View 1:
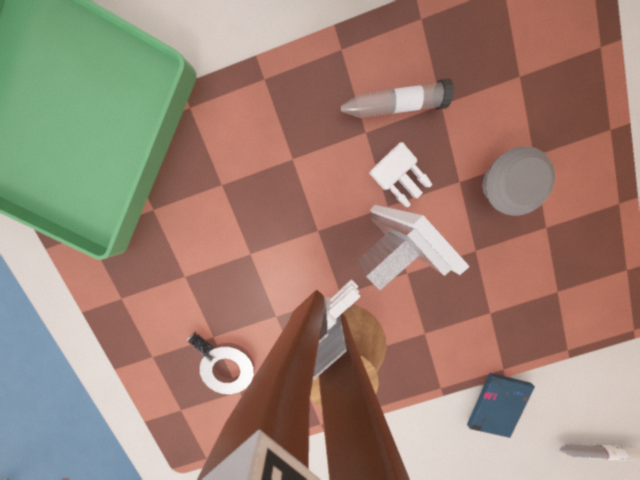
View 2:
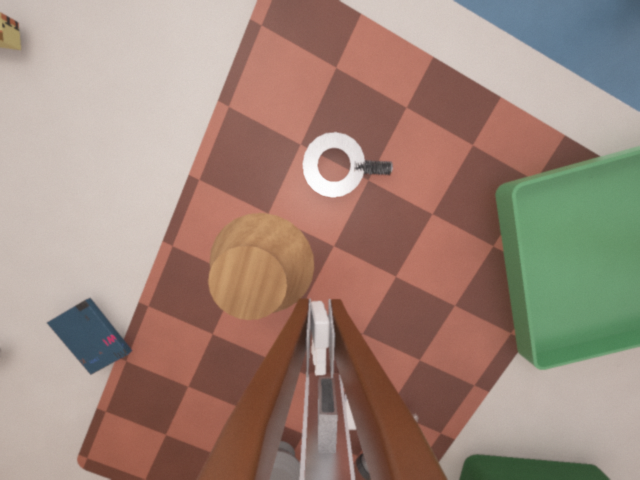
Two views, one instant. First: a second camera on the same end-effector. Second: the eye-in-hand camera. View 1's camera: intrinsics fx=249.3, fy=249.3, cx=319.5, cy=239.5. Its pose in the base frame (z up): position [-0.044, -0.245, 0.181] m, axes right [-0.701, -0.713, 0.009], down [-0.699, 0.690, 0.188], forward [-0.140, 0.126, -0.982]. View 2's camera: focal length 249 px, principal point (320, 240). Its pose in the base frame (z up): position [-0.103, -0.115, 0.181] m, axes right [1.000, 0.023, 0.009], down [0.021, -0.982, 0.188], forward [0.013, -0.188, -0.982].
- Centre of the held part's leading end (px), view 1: (355, 287)
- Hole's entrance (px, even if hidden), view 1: (367, 274)
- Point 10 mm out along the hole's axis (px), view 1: (354, 286)
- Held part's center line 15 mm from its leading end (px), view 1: (337, 303)
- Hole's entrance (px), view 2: (327, 393)
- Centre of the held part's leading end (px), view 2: (318, 362)
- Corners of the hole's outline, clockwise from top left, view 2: (321, 378), (331, 378), (334, 412), (321, 412)
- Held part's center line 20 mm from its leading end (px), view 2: (318, 334)
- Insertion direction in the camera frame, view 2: [-0.02, 0.98, 0.19]
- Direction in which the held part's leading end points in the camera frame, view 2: [-0.02, 0.98, 0.19]
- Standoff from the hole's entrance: 12 mm
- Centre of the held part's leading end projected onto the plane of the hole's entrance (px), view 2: (317, 378)
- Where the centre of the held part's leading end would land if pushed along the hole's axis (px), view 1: (370, 274)
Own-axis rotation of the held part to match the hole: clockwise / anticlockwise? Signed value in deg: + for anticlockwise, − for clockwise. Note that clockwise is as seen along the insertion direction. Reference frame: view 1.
-7.6
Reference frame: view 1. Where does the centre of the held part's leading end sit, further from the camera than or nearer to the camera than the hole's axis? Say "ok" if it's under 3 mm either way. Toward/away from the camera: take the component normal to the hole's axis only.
Further
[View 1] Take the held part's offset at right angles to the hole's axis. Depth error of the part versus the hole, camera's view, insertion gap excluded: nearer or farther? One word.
farther
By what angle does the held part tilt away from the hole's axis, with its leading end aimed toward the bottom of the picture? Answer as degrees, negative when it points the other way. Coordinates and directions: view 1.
0.0
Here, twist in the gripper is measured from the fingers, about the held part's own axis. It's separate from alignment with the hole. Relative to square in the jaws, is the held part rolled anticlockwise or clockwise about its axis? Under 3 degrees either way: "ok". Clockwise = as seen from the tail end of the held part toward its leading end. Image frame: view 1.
Anticlockwise
